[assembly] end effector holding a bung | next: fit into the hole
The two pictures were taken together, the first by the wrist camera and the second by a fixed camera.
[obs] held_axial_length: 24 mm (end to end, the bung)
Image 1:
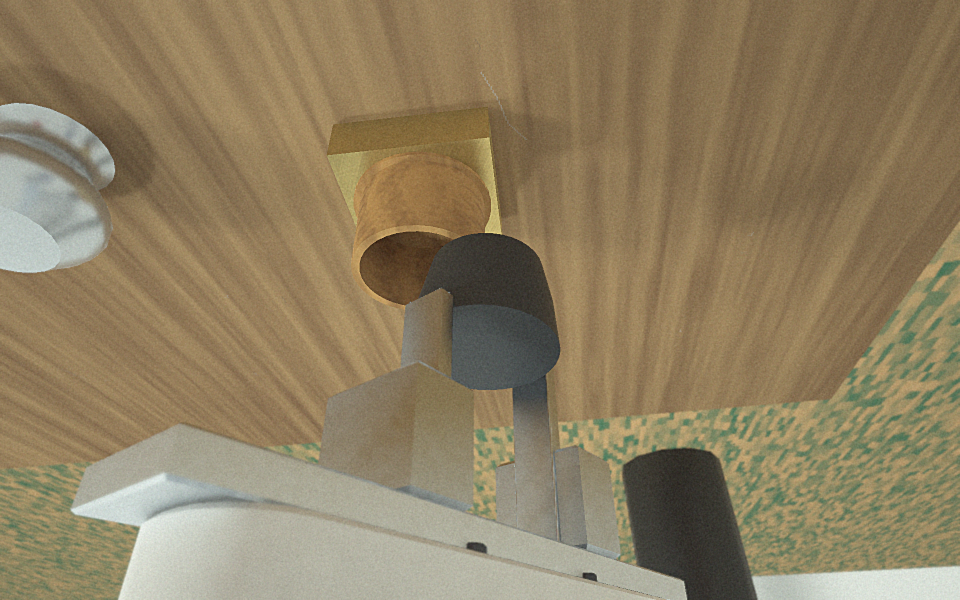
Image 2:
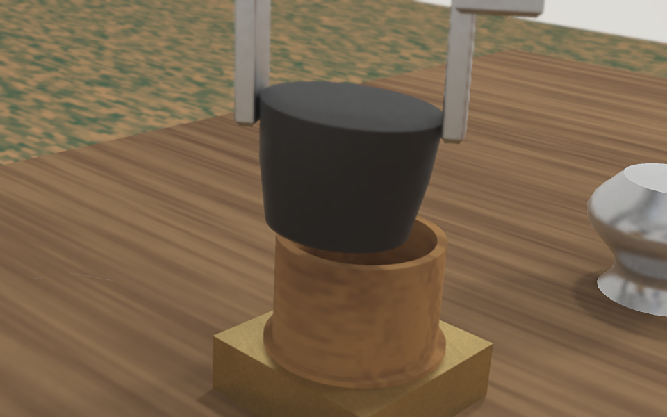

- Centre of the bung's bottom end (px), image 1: [486, 272]
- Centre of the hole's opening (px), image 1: [419, 272]
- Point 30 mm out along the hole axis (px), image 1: [414, 366]
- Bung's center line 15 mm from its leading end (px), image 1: [485, 321]
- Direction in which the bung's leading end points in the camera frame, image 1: [0.04, -0.78, 0.62]
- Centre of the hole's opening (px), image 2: [361, 234]
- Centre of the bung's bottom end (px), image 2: [337, 223]
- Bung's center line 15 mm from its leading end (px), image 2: [347, 149]
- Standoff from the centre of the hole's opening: 10.5 mm
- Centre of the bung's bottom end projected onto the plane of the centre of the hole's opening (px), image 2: [334, 273]
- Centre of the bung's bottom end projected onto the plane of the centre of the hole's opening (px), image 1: [485, 241]

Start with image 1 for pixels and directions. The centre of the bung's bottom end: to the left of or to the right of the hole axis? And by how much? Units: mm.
Right, 17.7 mm

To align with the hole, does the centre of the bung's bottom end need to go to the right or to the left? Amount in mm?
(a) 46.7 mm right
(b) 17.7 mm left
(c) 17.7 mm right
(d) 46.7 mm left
b

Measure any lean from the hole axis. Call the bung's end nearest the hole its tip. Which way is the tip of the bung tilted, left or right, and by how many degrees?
Right, 3 degrees

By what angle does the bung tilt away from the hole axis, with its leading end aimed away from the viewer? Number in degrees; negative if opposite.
+2

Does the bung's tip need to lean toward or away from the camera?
It needs to lean toward the camera.

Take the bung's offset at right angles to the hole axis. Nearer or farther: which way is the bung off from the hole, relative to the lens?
Nearer

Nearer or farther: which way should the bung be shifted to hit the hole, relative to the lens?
Farther

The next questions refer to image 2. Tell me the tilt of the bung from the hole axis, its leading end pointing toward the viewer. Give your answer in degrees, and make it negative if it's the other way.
+1
